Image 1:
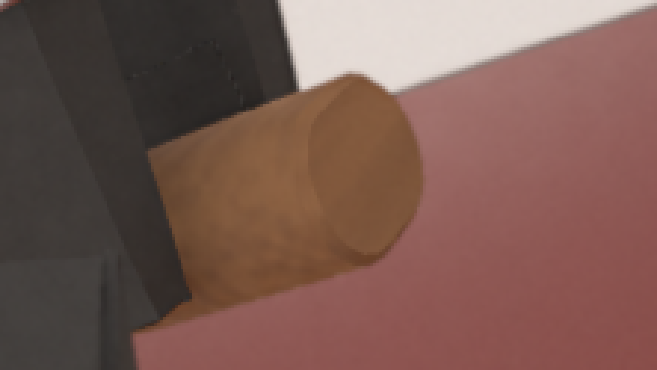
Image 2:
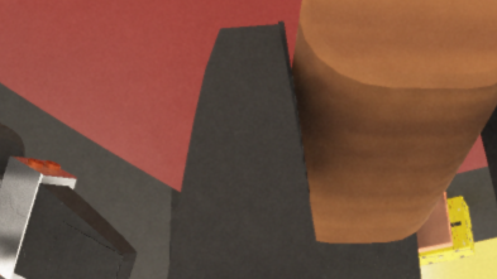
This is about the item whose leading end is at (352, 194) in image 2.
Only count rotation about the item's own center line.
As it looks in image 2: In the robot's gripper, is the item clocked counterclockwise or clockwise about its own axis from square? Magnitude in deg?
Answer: Clockwise, 5°
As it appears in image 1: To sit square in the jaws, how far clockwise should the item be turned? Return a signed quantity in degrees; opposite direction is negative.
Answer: 5
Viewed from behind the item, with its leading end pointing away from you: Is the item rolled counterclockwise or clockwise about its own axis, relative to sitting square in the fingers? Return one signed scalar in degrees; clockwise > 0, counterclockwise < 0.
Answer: 5
